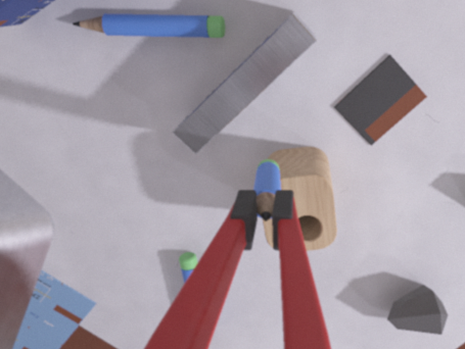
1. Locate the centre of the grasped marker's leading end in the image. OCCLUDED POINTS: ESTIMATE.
(268, 169)
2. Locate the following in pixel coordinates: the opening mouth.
(306, 228)
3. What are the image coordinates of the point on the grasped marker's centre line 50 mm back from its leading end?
(267, 193)
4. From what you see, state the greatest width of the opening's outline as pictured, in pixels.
29 px
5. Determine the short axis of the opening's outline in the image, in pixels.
26 px
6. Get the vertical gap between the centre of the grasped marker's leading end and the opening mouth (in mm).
3.7 mm
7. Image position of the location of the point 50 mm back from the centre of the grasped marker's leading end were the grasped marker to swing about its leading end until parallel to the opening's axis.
(260, 212)
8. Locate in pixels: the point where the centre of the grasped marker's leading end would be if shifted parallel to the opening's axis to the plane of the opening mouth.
(268, 167)
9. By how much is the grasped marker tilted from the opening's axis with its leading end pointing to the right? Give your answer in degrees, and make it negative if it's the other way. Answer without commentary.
-3.0
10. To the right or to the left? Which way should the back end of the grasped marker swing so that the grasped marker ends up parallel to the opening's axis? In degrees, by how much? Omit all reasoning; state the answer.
Left, 3.0 degrees
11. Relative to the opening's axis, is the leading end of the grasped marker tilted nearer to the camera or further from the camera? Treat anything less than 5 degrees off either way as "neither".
Further
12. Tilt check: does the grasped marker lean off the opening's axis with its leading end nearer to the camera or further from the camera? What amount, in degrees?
Further, 10.3 degrees
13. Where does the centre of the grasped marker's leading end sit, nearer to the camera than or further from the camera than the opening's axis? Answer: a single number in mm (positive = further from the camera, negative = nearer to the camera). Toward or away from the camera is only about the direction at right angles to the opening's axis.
-37.0
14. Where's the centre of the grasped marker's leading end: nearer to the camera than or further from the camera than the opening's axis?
Nearer
